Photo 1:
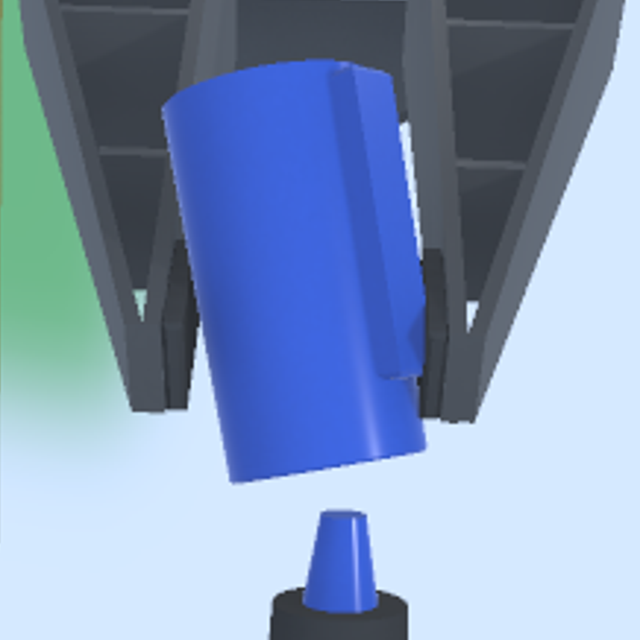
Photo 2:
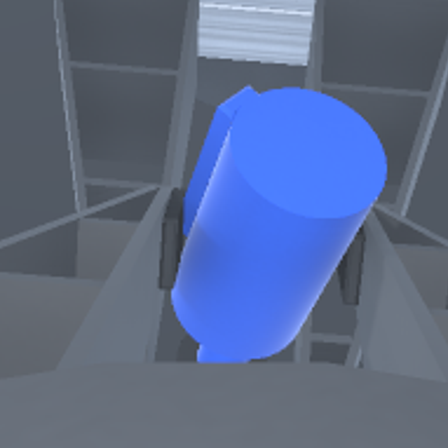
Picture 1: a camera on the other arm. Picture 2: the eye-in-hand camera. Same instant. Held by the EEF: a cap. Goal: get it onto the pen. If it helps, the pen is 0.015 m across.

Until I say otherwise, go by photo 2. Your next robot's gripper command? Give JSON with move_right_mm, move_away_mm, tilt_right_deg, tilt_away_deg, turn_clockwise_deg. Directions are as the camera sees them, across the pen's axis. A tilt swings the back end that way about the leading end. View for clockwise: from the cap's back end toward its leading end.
{"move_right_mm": -1.6, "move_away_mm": 0.0, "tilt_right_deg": -12, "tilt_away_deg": 9, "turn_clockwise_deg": 0}
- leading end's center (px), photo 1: (328, 467)
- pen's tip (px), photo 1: (343, 514)
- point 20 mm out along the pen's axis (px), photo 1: (352, 301)
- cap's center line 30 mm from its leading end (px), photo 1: (274, 144)
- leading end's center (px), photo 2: (237, 298)
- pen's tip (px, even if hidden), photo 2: (225, 318)
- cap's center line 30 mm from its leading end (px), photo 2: (298, 172)
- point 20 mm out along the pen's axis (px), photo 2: (232, 219)
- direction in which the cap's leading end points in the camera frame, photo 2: [-0.25, 0.62, 0.75]
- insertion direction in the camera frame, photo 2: [-0.06, 0.76, 0.65]
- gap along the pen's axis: 4 mm
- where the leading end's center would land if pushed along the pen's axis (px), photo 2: (236, 319)
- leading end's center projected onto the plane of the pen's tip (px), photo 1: (327, 513)
